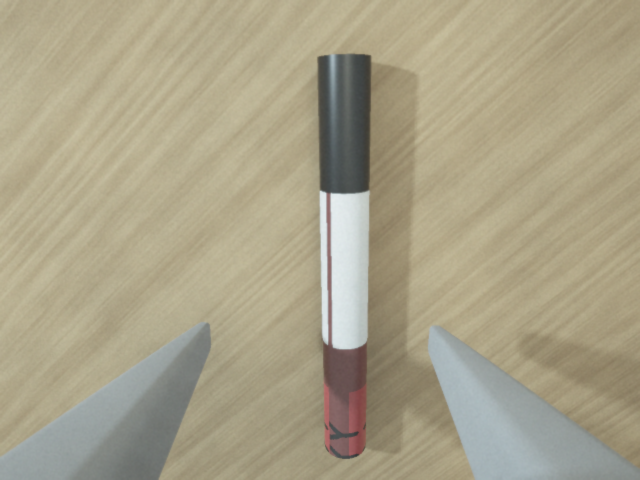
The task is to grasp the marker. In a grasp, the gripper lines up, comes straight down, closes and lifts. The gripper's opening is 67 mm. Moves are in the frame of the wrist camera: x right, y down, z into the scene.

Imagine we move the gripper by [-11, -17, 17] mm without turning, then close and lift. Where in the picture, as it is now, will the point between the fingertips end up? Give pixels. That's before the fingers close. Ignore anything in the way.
[286, 276]

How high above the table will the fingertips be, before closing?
8 mm

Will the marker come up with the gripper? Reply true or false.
true

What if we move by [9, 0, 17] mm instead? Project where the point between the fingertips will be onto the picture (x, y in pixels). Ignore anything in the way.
[347, 325]
